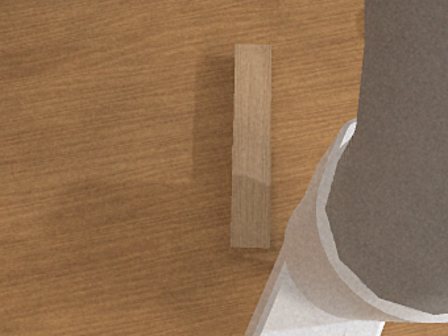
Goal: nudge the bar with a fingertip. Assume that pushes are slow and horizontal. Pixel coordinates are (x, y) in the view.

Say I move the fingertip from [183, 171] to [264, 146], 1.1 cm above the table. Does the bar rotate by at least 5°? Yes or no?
Yes
